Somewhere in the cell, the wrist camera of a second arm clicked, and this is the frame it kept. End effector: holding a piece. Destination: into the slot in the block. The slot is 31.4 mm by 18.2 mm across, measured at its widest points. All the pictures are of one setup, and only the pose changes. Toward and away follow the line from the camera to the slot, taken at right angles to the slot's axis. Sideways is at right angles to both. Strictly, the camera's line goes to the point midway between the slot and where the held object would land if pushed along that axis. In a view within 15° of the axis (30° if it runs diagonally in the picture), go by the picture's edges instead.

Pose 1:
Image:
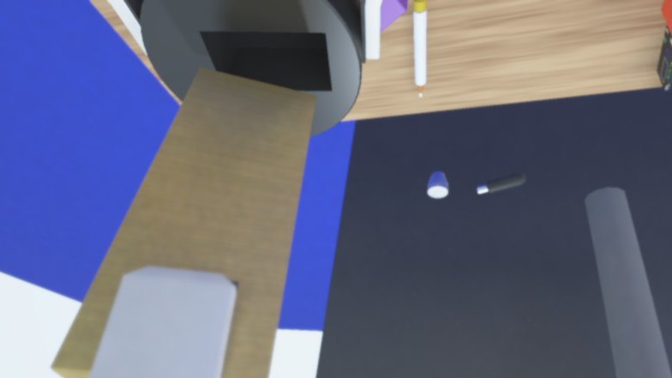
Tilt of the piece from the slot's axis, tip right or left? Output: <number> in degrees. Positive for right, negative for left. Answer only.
3
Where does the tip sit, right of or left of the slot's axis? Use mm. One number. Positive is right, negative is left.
-0.6
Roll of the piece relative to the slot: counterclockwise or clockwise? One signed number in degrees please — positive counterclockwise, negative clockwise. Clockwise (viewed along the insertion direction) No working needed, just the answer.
-15
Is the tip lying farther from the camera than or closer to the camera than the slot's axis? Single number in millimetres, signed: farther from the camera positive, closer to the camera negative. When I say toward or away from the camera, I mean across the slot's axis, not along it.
4.3
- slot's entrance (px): (270, 63)
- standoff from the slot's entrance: 11.7 mm

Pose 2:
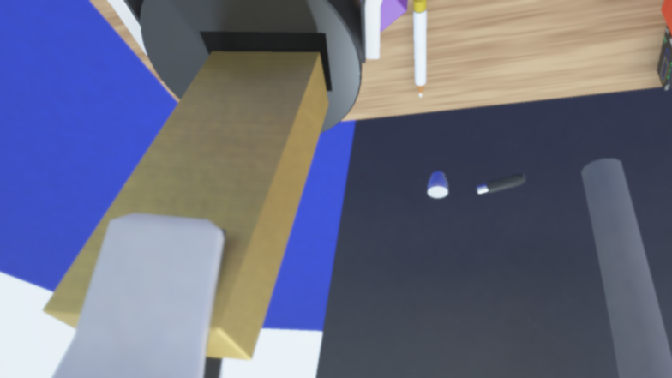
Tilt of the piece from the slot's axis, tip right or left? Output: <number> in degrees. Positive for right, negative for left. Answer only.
8
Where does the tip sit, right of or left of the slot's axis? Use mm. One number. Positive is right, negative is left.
1.3
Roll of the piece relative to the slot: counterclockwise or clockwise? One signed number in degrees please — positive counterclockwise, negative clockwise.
4
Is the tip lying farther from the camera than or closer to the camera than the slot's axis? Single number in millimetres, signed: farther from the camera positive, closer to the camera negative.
0.7
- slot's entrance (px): (270, 63)
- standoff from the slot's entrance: 4.2 mm

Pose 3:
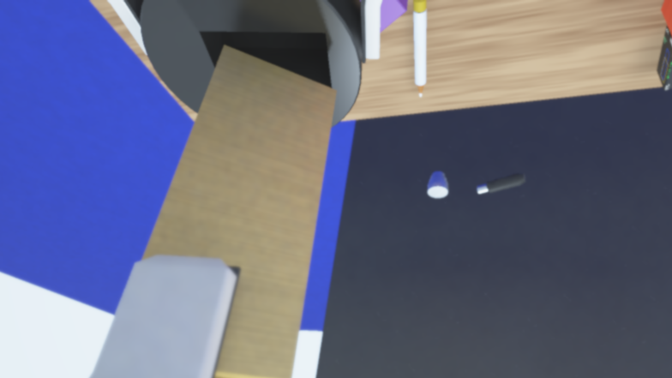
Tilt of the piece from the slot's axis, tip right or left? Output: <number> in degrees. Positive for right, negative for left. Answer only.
3
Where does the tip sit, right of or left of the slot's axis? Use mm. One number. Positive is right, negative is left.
2.8
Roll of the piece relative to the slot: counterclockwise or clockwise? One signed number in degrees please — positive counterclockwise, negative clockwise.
-25
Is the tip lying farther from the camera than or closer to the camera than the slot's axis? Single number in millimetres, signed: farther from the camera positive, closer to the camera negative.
0.5
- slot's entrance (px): (270, 63)
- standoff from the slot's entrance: 8.0 mm

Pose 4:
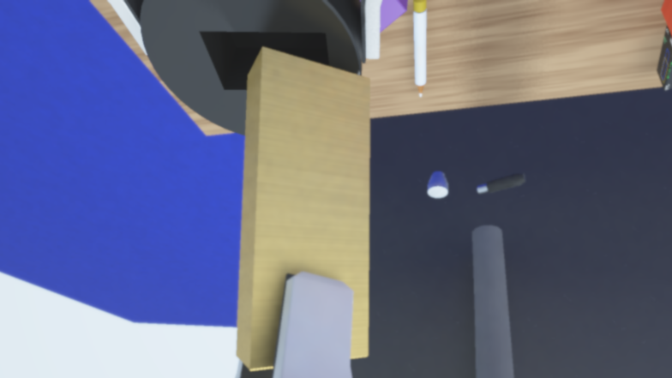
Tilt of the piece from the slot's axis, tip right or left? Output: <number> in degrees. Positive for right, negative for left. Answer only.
-8
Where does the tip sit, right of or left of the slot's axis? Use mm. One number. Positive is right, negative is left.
10.2
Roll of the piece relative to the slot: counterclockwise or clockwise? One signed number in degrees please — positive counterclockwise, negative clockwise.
-30
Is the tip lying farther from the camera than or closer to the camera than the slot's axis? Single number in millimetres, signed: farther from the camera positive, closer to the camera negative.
-3.9
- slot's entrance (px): (270, 63)
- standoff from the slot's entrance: 5.2 mm

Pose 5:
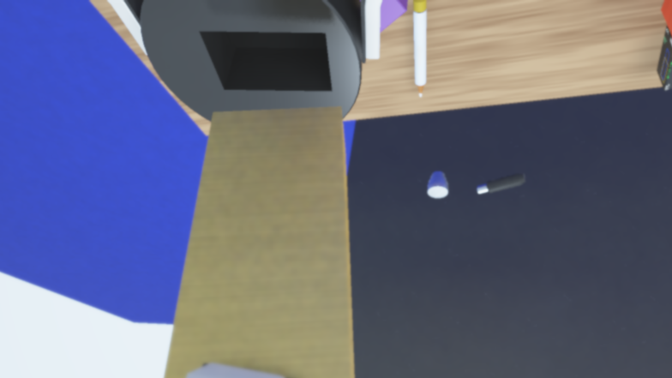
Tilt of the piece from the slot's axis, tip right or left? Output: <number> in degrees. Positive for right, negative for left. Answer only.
-4
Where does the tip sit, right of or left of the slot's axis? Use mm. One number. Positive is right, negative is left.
6.3
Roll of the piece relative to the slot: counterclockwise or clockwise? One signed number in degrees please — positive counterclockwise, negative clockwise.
0
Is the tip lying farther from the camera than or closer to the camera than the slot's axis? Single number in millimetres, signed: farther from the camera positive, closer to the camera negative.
-2.8
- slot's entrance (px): (270, 63)
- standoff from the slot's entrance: 24.4 mm

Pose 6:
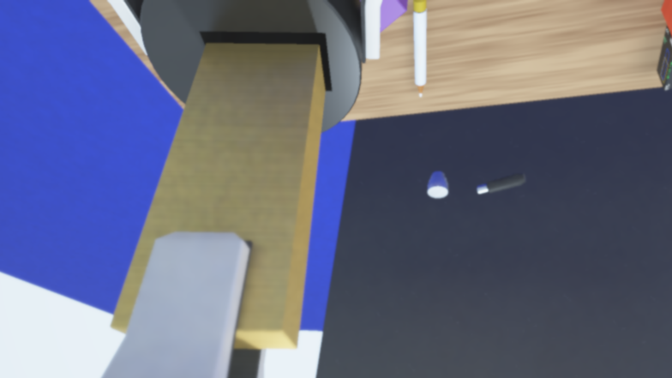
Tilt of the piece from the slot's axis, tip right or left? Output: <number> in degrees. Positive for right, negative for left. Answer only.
0
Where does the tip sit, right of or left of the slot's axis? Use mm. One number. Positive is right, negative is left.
0.0
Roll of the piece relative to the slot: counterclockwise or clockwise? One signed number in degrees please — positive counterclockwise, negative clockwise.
0
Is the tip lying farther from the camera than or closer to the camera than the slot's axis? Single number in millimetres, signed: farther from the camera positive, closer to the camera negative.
0.0
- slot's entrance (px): (270, 63)
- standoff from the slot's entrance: 1.9 mm

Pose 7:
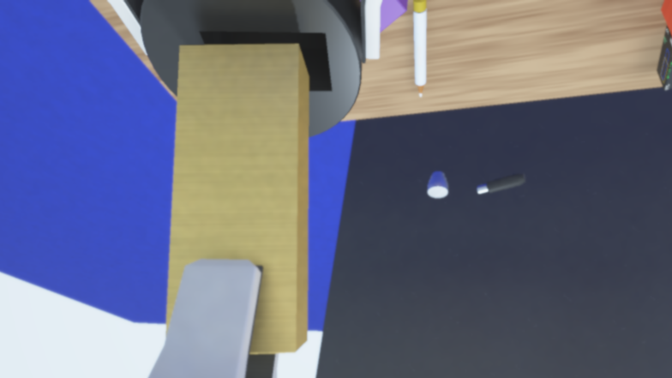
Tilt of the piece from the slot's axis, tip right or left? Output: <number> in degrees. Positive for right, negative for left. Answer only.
-10
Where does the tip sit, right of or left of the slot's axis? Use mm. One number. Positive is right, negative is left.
-5.2
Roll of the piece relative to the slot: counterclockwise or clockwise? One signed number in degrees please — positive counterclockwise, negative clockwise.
0
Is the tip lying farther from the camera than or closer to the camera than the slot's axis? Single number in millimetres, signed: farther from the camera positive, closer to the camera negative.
-1.6
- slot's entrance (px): (270, 63)
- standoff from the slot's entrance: 3.8 mm

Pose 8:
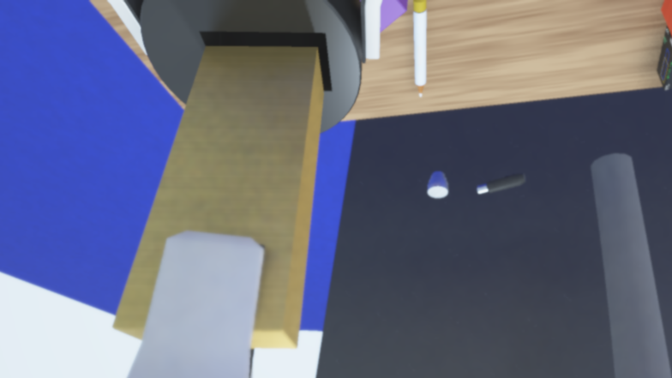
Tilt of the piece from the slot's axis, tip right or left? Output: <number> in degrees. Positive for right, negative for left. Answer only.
0
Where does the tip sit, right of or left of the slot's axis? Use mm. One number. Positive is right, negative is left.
-0.1
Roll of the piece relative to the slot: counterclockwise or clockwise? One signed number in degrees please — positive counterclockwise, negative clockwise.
0
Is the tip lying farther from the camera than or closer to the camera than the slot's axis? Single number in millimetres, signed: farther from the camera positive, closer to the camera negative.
1.0
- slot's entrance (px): (270, 63)
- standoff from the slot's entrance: 1.7 mm
